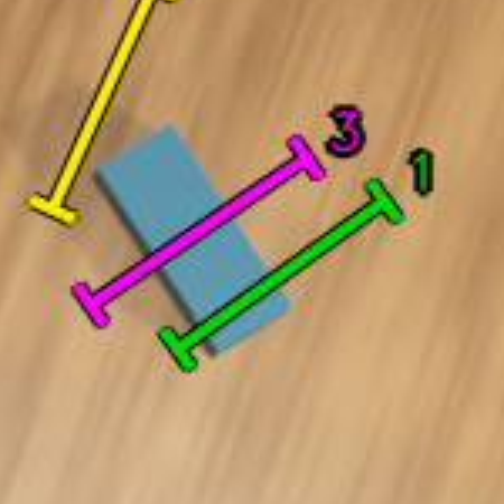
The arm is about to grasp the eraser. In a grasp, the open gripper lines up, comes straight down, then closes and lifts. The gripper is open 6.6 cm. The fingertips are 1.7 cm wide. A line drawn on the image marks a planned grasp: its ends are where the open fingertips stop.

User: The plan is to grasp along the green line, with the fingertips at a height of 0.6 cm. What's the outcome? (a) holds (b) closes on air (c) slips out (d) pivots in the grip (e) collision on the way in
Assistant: a
